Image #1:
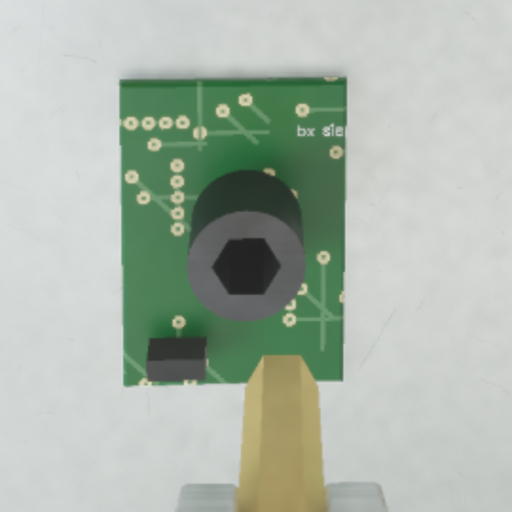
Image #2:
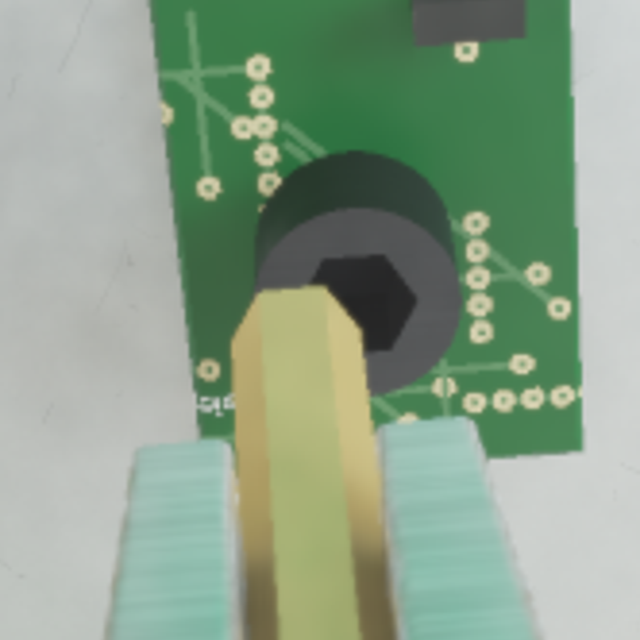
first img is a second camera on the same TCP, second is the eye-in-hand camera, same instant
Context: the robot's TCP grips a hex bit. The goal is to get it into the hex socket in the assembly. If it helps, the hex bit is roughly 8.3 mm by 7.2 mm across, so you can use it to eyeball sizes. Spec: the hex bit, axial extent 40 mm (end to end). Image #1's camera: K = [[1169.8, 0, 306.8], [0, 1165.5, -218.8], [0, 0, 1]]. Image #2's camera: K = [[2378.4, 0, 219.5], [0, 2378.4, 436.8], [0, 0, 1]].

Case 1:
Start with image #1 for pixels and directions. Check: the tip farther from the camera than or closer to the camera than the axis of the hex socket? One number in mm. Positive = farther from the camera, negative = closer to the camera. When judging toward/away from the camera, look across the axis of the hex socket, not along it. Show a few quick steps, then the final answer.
Image #1: tip at (281, 384), hex socket at (246, 266)
Image #2: tip at (295, 331), hex socket at (357, 305)
Let g be the gap along the axis, d the offset away from image #1's camera, and s the offset to the right in image #1
s ≈ 3.9 mm
In image #1 it looks 12.5 mm out along the axis: 0.51 g + 0.86 d - 0.02 s = 12.5
In image #2 it looks 1.5 mm out along the axis: 0.42 g - 0.91 d + 0.04 s = 1.5
Solving: g = 15.3 mm, d = 5.6 mm
=> 5.6
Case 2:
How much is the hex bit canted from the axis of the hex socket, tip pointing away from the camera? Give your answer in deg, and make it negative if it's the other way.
8
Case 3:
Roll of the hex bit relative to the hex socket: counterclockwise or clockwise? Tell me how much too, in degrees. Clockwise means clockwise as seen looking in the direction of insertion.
0°
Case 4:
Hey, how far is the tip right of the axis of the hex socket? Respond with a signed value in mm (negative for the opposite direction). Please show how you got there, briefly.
Tip at (281, 384), hex socket at (246, 266)
Gap along the axis ≈ 15.2 mm
Pushed straight in, it lands at (278, 306)
Its miss has a component of 30.8 px right
Scale that way ≈ 7.95 px/mm
Offset = 30.8 / 7.95 = 3.9 mm
=> 3.9
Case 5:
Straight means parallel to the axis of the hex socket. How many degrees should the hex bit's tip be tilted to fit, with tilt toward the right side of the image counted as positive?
-2°
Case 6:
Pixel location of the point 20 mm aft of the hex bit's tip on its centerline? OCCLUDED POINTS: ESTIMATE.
(281, 492)
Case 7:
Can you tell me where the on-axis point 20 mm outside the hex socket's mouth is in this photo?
(246, 368)
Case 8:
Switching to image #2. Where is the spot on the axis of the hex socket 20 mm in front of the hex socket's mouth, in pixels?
(364, 436)
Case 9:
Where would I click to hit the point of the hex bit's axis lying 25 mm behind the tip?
(315, 576)
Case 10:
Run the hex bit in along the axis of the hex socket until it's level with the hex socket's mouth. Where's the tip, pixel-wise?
(295, 238)
